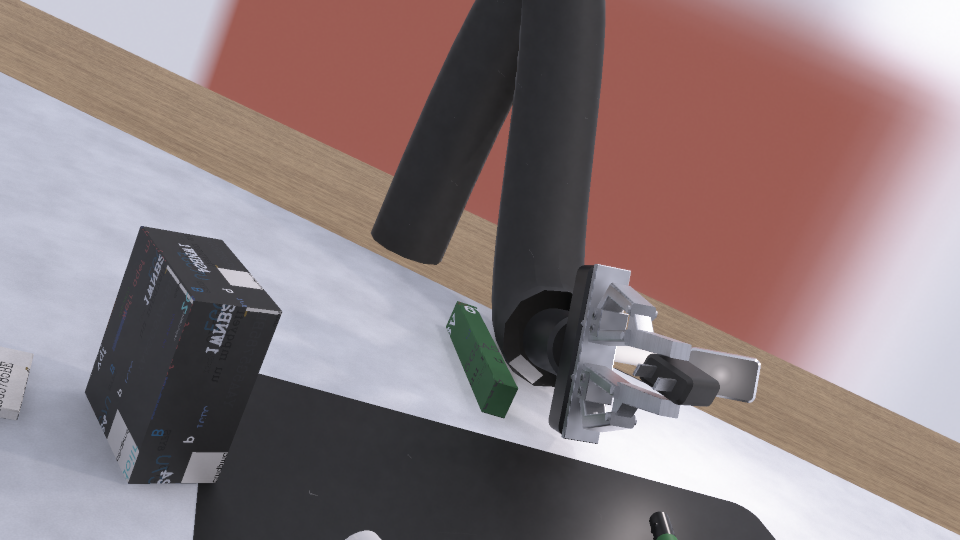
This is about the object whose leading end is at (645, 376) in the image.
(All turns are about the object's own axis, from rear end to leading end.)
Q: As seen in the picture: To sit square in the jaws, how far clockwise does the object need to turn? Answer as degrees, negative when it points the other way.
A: -20
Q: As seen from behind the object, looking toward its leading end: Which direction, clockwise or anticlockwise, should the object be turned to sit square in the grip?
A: Clockwise
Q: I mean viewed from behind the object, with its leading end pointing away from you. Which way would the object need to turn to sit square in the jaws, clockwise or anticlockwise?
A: Clockwise
